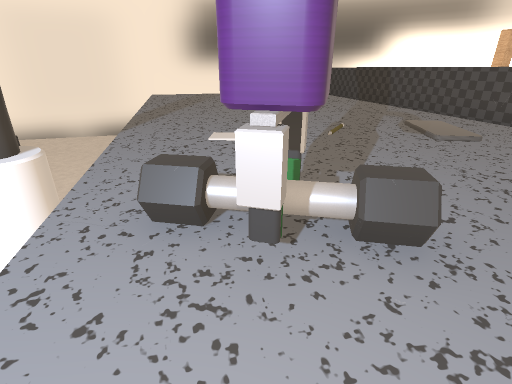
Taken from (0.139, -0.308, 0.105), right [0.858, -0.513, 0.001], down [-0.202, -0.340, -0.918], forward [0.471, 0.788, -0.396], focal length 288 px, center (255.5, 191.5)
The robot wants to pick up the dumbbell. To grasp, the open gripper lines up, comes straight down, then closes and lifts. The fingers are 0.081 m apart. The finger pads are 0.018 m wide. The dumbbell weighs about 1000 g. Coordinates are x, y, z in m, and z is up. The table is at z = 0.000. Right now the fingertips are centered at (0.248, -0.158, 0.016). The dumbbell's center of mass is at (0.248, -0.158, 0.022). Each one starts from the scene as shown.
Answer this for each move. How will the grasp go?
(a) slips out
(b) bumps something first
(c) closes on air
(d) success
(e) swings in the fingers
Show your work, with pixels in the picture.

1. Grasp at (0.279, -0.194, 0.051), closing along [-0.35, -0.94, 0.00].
Open fingertips: (329, 146) and (397, 187)
Their height above the table: 0.051 m
Way in: clear.
Between the pads: nothing. They close 0.007 m short of it.
Answer: c

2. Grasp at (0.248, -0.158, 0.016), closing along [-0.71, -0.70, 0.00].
Open fingertips: (266, 234) and (288, 184)
Their height above the table: 0.016 m
Way in: clear.
The fingers overlap it by 0.019 m from their tips.
Width at the pads: 0.025 m
Once gripped, the pads press on it about 5° from head-on.
Weight: about 1000 g
Center of mass: (279, 196), 0.000 m horizontally from the middle of where it's gripped
The pads can hold that.
Answer: d

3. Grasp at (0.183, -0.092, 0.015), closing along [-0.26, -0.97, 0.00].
Open fingertips: (164, 175) and (162, 215)
Their height above the table: 0.015 m
Way in: a finger hits the dumbbell at (174, 203).
Answer: b
